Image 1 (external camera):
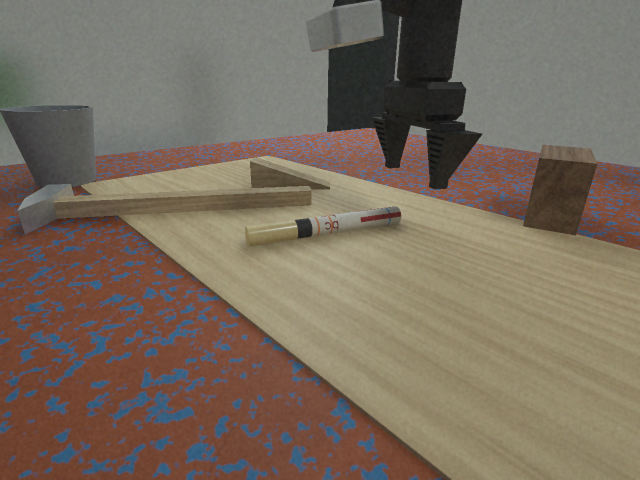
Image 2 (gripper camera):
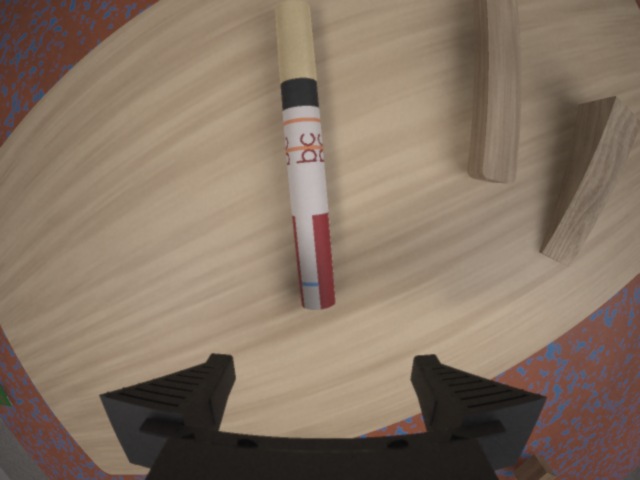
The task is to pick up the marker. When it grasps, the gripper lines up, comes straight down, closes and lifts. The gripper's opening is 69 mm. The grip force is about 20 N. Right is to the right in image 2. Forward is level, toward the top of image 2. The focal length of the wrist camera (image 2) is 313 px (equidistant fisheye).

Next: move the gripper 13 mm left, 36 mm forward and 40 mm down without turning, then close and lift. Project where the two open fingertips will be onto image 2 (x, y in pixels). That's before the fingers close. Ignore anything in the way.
(223, 255) and (369, 256)

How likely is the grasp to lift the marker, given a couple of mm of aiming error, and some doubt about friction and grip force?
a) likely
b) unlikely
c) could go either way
a
